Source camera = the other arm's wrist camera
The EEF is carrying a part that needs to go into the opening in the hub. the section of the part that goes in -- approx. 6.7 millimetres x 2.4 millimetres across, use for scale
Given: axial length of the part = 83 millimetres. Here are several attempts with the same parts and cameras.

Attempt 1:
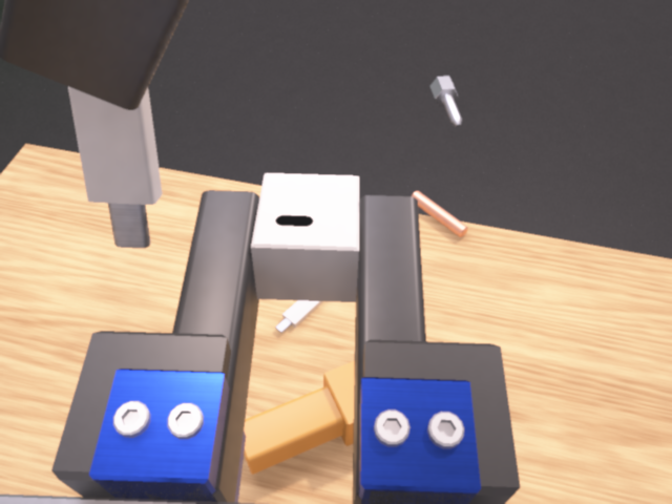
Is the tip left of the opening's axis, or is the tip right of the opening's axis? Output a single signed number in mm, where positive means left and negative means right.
31

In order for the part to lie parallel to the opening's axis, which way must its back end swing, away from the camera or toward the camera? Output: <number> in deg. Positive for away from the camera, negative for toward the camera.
-15

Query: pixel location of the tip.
x=133, y=245

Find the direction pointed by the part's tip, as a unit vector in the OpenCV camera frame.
[-0.03, 0.87, 0.49]

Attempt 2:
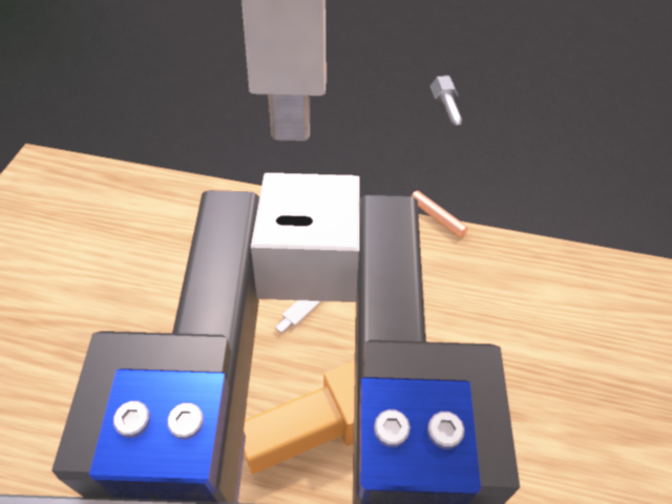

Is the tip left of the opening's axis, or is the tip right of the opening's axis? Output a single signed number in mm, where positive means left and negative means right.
0

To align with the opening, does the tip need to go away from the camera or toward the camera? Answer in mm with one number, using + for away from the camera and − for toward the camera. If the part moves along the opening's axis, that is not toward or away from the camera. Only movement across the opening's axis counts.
0

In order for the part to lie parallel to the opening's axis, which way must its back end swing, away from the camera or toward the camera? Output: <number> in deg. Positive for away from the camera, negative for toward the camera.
0

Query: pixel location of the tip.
x=290, y=136

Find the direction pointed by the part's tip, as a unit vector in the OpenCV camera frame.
[-0.02, 0.70, 0.71]

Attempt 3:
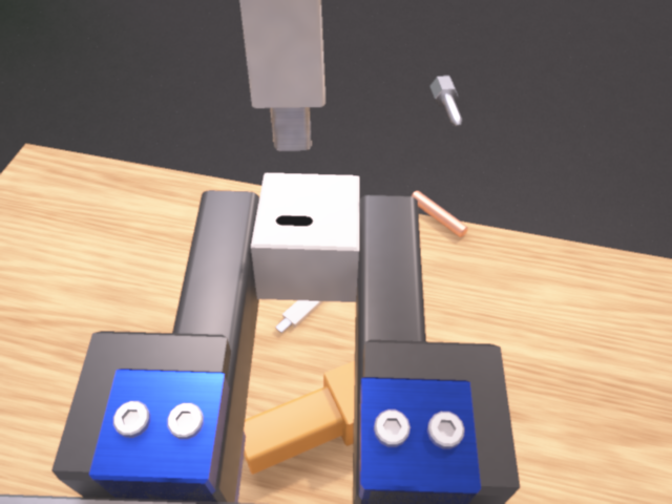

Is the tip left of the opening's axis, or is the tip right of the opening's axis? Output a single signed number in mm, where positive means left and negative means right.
0

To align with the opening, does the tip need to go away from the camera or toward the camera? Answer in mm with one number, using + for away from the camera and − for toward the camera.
-2

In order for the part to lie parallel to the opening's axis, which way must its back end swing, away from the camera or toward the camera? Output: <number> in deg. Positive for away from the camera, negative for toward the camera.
0

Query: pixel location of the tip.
x=292, y=146

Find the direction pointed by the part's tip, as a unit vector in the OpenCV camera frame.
[0.01, 0.70, 0.71]

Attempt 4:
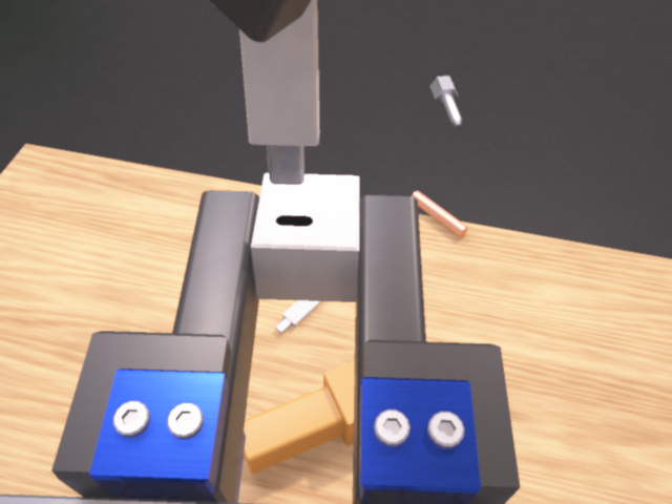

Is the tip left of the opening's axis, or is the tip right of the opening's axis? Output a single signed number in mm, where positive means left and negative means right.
1

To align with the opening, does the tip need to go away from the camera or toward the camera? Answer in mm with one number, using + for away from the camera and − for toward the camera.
-1

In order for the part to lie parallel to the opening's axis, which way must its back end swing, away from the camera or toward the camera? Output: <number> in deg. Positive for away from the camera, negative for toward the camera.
-2

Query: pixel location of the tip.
x=286, y=181

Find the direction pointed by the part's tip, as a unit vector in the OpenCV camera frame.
[-0.02, 0.72, 0.69]

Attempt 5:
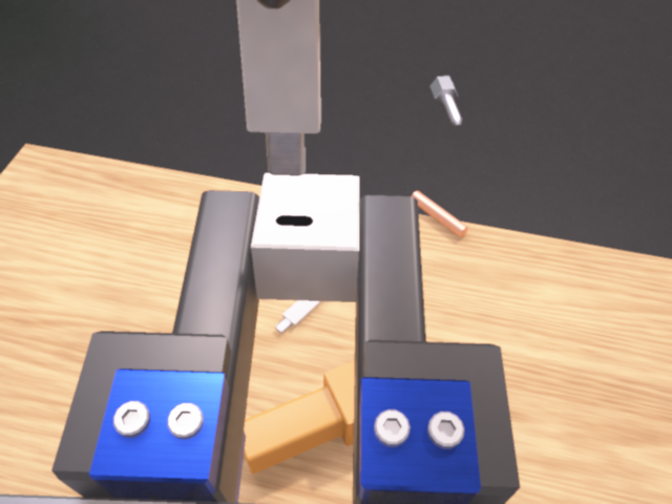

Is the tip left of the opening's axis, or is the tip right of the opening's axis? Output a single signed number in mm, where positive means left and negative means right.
1

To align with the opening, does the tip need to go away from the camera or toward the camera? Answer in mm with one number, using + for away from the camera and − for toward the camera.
2

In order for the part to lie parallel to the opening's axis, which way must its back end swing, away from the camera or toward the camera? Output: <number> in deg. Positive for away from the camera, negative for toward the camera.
-3

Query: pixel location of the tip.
x=286, y=172

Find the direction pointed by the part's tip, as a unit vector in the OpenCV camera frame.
[-0.02, 0.74, 0.67]

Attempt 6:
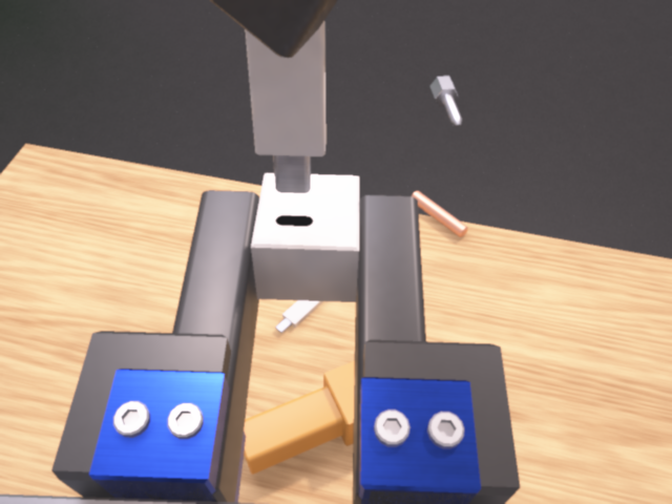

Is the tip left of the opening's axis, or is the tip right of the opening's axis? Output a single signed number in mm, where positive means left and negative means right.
0

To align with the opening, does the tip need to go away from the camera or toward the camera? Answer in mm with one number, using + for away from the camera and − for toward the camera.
0

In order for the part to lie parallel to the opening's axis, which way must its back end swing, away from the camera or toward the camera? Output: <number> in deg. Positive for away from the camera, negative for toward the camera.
0

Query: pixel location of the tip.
x=293, y=189

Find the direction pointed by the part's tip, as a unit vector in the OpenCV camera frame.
[-0.02, 0.70, 0.71]

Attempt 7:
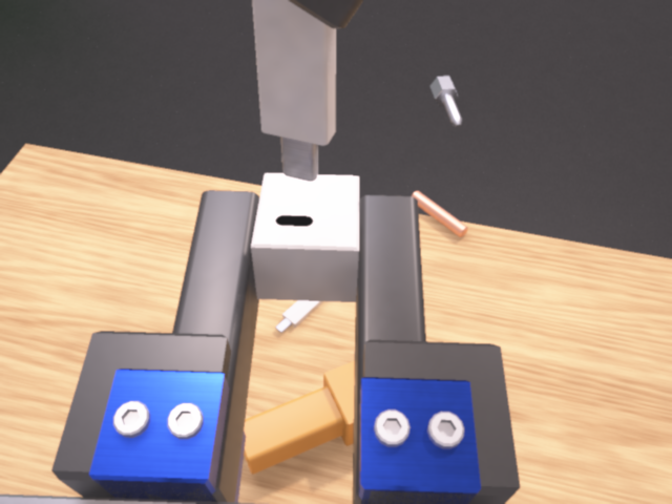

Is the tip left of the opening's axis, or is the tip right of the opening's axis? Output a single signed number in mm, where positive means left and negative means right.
-1

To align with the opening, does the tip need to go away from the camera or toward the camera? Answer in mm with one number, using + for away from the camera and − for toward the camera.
0

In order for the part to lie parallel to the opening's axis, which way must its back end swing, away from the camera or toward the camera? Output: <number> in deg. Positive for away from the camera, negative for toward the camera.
0

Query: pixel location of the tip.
x=300, y=175

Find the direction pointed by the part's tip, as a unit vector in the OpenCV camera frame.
[-0.02, 0.70, 0.71]

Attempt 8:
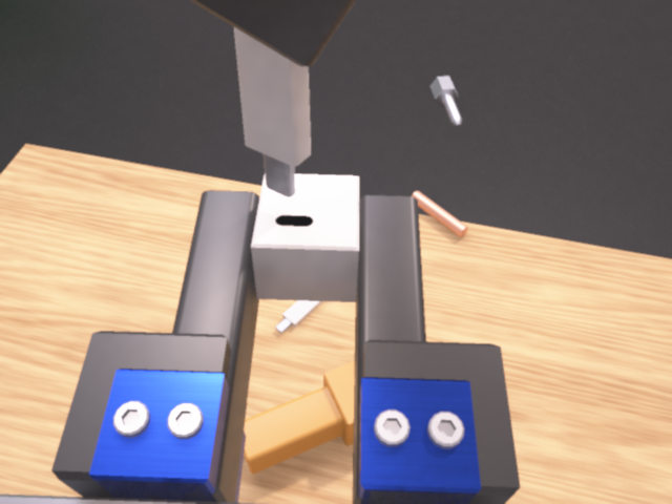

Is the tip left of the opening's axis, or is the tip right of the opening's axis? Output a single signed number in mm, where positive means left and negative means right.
2

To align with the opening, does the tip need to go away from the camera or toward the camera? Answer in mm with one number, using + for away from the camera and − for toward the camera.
-5

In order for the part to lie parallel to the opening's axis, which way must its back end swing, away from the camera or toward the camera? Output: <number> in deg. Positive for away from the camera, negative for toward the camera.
0

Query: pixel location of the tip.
x=280, y=189

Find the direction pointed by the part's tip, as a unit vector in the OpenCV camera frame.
[-0.02, 0.70, 0.71]
